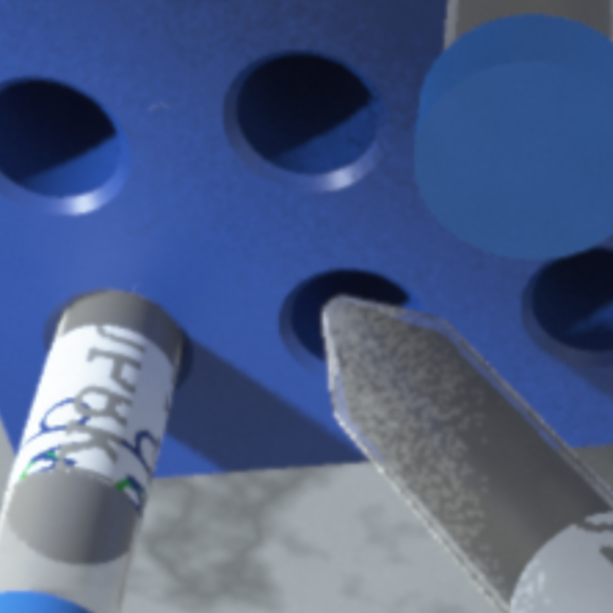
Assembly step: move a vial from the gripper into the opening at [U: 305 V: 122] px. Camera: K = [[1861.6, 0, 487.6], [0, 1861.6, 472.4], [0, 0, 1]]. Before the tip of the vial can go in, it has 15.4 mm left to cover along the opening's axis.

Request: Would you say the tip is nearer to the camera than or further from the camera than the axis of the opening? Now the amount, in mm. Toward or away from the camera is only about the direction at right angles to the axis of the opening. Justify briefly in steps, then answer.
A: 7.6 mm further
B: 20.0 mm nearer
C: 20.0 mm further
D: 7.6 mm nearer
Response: Tip at (338, 312), opening at (305, 122)
Gap along the axis ≈ 15.4 mm
Pushed straight in, it lands at (354, 204)
Its miss has a component of 71.3 px further from the camera
Scale that way ≈ 9.35 px/mm
Offset = 71.3 / 9.35 = 7.6 mm
Answer: A
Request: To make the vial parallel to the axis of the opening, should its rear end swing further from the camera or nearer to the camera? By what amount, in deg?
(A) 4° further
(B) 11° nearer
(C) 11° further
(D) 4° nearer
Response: C
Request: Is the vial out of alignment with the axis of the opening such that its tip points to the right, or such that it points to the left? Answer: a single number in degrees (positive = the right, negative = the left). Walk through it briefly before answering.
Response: Tip at (338, 312)
30 mm back along its center line: (521, 513)
If it were straight, that would be at (301, 574)
The difference has a component of 207.3 px to the right
At about 13.71 px/mm, that's 207.3 / 13.71 = 15.1 mm
Its rear end leans asin(15.1 / 30) = 30° that way, so its tip points to the left
Answer: -30
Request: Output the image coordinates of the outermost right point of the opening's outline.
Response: (376, 135)
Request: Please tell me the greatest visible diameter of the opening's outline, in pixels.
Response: 144 px
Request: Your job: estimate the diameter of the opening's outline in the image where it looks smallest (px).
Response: 119 px
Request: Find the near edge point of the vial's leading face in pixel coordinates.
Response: (340, 297)
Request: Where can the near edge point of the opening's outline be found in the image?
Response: (315, 61)
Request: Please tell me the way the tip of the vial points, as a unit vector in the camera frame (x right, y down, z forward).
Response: [-0.50, -0.55, 0.67]
